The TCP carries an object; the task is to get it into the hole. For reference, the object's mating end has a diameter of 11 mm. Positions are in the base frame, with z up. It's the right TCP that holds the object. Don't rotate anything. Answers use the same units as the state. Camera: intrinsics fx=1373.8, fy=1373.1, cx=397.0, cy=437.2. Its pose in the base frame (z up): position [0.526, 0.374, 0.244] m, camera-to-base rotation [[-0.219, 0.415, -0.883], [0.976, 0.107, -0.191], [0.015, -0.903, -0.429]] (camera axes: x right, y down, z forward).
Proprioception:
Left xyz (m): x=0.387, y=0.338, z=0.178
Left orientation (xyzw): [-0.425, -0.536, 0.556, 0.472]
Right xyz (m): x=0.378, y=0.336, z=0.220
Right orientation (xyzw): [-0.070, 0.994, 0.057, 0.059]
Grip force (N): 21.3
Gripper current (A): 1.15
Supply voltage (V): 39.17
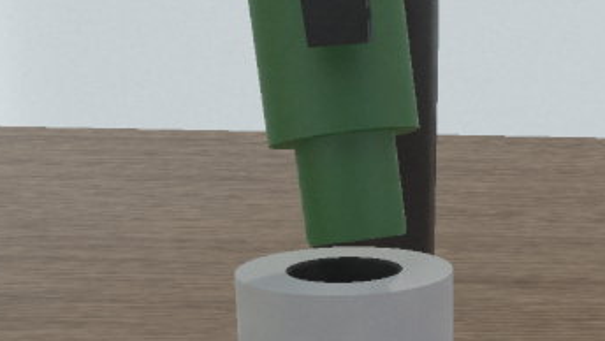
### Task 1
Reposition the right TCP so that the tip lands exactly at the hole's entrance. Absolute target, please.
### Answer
x=0.379, y=0.335, z=0.217

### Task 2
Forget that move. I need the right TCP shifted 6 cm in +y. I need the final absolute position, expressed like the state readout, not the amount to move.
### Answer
x=0.378, y=0.396, z=0.220
